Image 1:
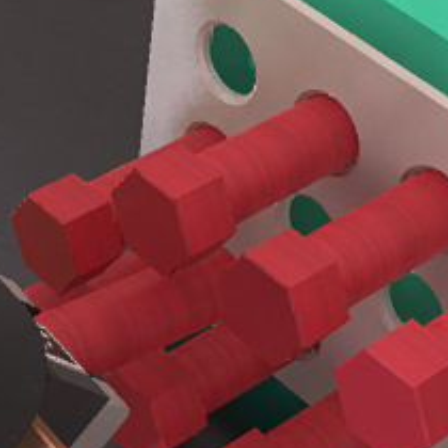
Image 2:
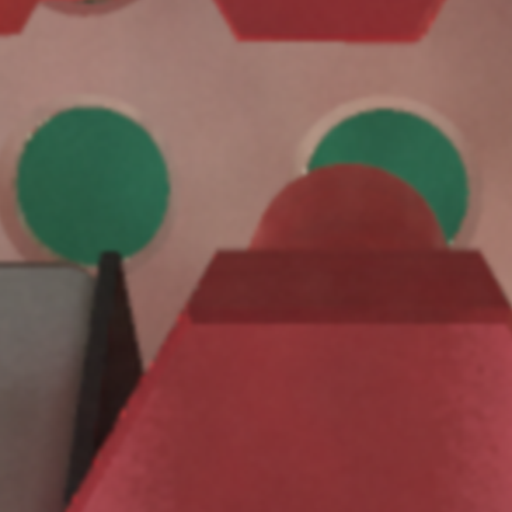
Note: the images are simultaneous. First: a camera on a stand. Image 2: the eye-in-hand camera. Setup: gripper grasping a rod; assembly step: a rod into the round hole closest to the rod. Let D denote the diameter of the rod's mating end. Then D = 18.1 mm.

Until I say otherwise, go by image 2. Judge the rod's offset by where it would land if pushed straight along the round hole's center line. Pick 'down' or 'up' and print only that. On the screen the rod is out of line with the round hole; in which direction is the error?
down

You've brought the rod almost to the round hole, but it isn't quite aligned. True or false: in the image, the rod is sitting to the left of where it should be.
True

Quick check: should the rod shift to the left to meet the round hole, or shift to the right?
It should shift to the right.

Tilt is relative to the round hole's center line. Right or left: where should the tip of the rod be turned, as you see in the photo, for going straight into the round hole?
right

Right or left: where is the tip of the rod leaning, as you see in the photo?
left

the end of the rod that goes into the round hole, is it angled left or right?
left
